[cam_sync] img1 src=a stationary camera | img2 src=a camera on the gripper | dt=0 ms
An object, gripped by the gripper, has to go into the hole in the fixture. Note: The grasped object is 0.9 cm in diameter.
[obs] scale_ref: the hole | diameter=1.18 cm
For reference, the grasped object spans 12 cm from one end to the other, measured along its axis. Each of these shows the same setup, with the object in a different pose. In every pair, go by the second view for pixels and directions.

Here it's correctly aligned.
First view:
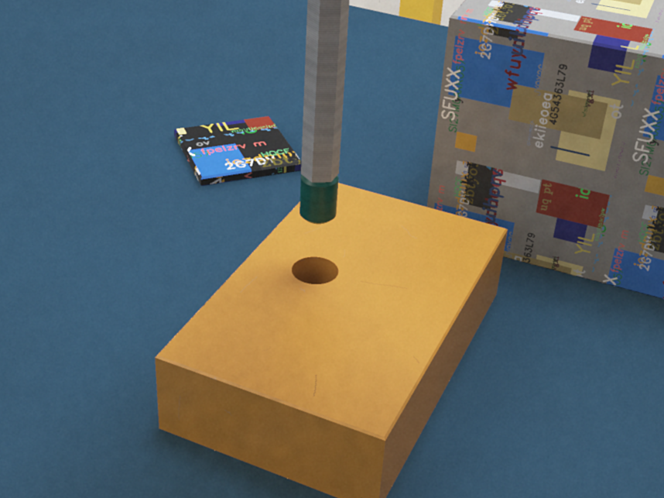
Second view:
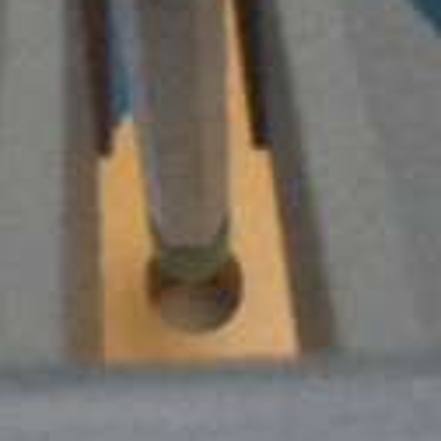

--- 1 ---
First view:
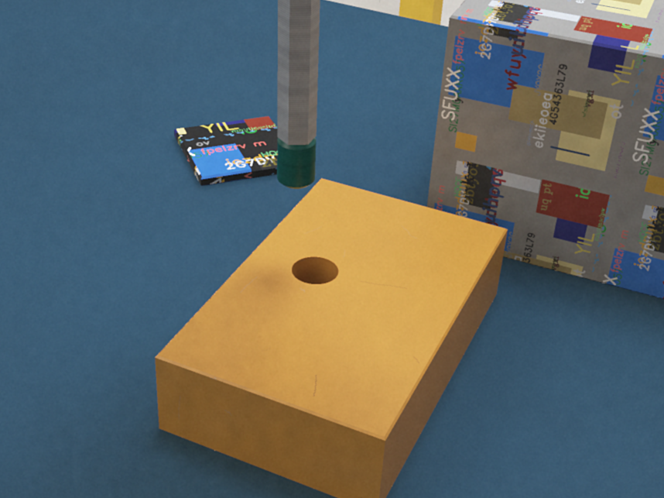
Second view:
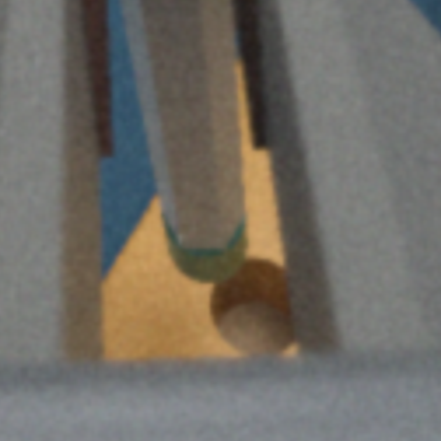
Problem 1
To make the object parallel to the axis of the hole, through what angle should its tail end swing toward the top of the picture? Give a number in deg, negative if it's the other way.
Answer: 0
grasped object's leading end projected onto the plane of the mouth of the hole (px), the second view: (212, 307)

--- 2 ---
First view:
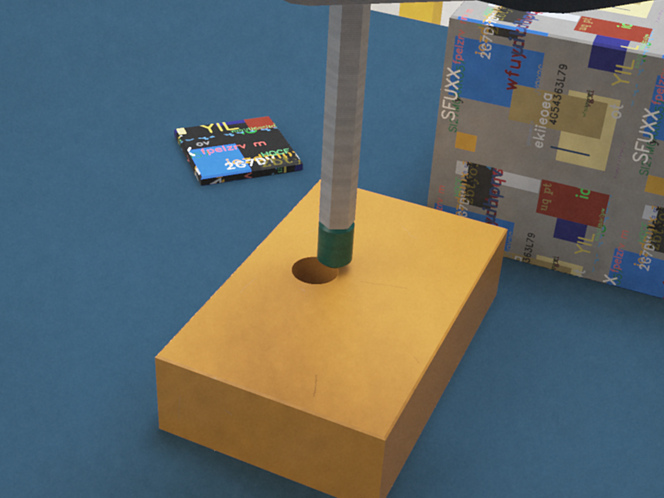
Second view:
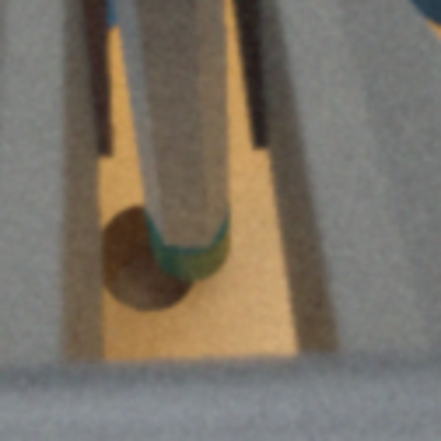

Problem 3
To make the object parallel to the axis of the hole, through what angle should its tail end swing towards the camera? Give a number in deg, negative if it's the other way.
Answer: 0
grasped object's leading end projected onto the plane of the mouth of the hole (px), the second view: (190, 247)

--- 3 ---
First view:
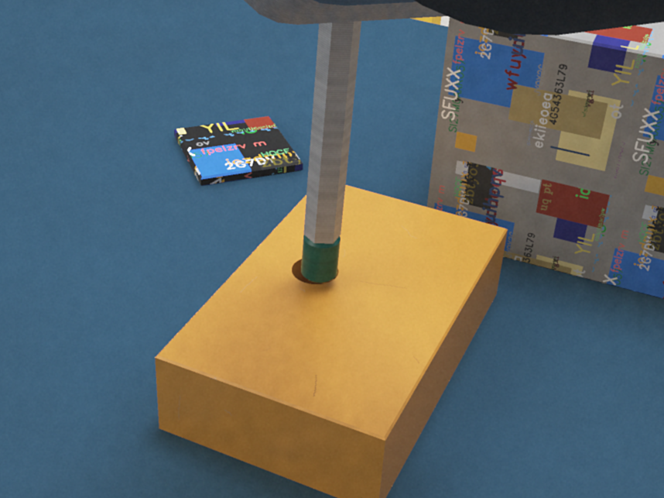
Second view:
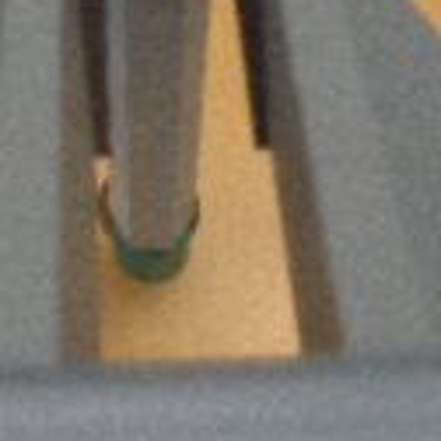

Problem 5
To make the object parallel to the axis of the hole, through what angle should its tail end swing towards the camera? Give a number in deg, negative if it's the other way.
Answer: 0
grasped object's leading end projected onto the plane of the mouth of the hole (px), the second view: (151, 250)

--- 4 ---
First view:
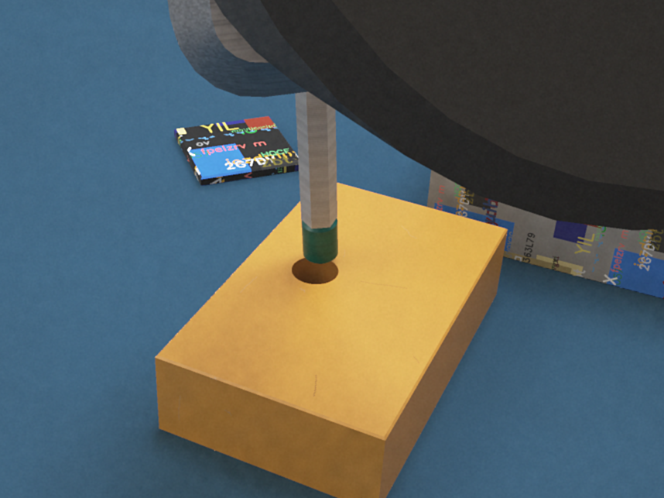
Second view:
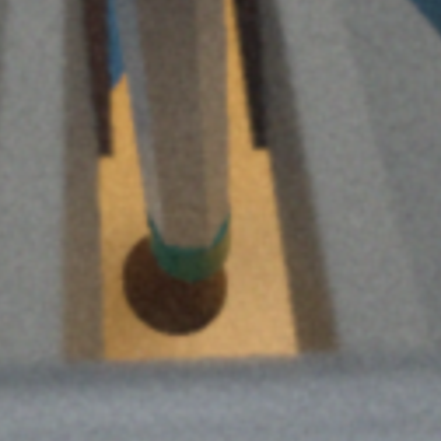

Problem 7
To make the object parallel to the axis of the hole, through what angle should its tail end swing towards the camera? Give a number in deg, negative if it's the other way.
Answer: -6
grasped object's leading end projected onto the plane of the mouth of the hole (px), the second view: (189, 249)

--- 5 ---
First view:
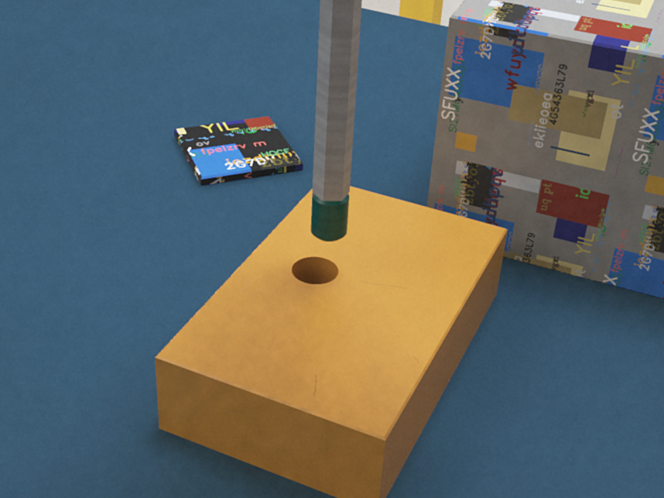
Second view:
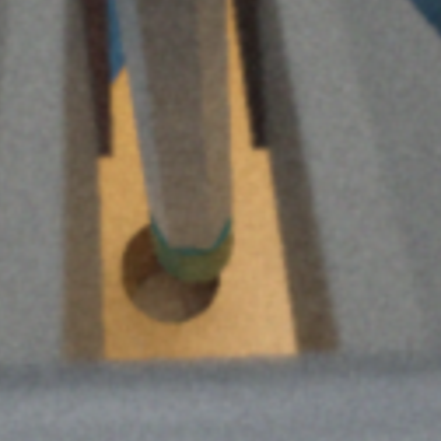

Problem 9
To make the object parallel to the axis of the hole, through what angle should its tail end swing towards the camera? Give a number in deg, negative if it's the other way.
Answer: 0
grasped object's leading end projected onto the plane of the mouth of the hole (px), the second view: (195, 270)
